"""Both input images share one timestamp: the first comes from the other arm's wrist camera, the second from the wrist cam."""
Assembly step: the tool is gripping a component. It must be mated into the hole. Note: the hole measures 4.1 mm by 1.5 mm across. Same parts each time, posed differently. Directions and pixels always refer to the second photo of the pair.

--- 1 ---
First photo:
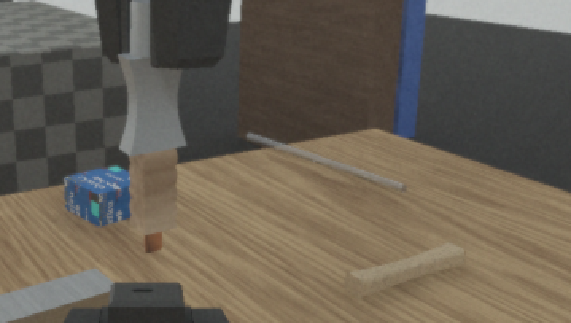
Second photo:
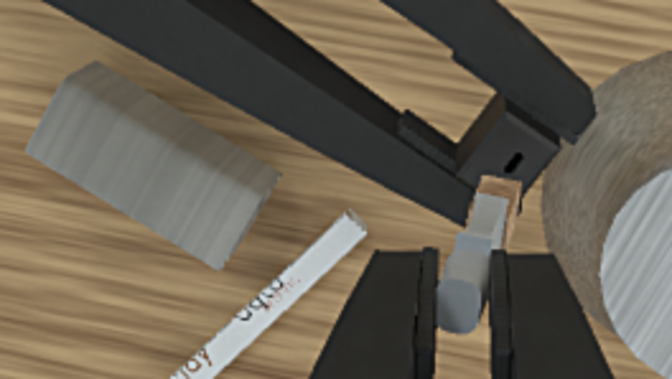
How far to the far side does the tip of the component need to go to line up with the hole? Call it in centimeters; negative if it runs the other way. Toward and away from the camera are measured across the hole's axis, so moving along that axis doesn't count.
-0.1

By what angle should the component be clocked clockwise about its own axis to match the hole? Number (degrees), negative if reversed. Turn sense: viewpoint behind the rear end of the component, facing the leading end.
28

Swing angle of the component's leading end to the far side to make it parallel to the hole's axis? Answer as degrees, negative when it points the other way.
-6

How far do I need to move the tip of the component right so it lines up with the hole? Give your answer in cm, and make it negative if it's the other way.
0.2

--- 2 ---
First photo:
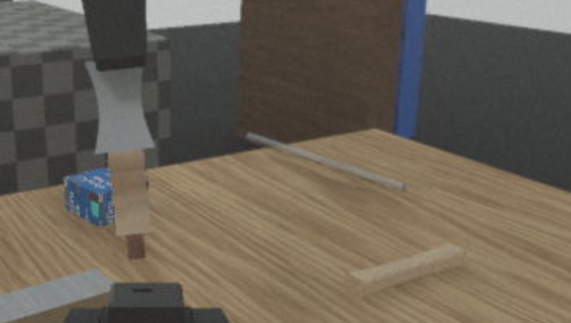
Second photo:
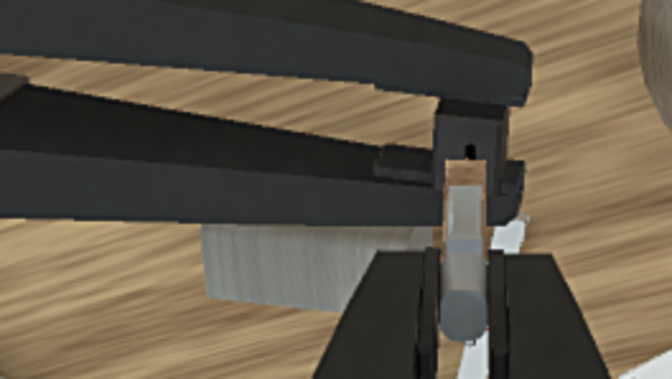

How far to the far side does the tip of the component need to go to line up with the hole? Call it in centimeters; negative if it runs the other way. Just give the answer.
0.1

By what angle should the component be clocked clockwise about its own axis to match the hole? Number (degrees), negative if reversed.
2

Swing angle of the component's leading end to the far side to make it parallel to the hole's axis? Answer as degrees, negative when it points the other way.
-8

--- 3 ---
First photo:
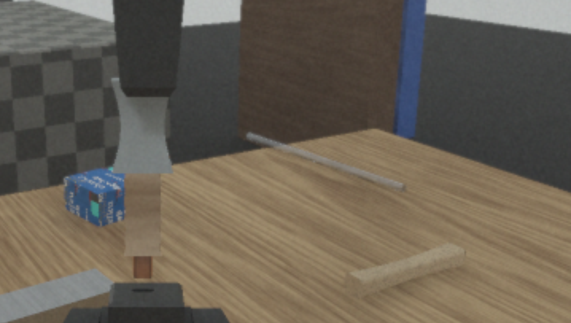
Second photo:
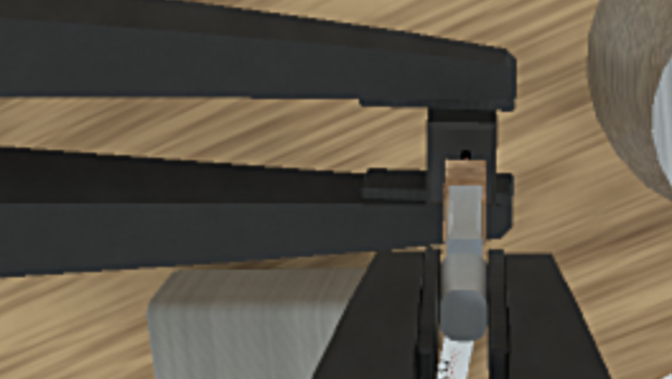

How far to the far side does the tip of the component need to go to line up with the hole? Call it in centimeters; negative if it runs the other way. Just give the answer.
0.0

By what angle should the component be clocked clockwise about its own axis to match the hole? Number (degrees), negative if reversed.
0

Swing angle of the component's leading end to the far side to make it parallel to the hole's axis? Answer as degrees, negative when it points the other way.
0

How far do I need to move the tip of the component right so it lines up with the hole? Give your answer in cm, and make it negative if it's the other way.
0.0
